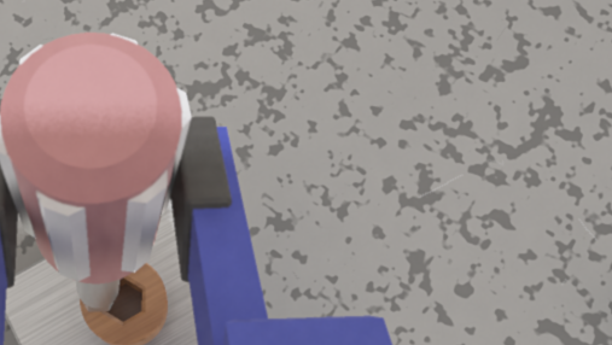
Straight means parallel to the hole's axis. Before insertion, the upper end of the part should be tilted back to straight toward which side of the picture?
Left
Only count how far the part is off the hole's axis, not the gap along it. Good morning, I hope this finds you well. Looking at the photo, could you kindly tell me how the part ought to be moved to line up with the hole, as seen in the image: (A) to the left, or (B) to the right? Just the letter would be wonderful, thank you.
B
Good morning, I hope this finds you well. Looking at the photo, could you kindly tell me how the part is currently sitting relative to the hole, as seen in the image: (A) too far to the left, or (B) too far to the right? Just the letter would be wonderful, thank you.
A
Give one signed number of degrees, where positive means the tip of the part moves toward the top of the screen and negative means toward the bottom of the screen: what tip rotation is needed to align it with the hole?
2
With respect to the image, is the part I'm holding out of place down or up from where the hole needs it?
up
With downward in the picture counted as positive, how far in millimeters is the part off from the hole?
-1 mm
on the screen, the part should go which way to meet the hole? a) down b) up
a
